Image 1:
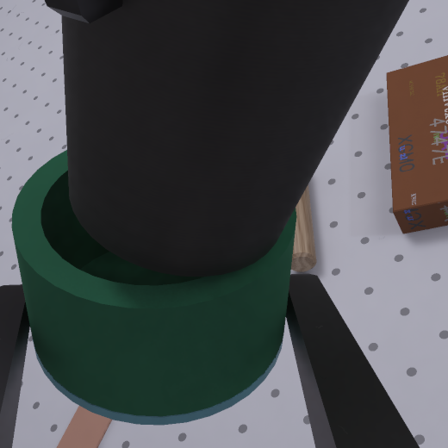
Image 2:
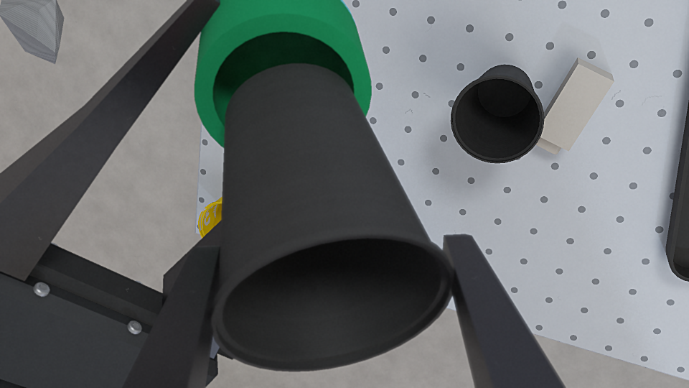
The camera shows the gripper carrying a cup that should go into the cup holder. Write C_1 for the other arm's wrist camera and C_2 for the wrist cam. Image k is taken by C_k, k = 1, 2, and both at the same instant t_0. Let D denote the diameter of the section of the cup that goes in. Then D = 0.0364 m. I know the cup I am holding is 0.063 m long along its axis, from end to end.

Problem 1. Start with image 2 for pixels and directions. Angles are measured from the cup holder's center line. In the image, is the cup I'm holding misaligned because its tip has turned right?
No
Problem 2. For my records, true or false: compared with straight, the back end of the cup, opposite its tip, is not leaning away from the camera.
False
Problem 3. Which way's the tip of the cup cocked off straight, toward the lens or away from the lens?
Toward
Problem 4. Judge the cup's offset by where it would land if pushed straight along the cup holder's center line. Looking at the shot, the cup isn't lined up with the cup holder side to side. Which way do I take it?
Left
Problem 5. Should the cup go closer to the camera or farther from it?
Closer
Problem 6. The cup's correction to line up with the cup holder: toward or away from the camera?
Toward
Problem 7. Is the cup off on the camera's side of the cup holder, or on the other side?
the other side
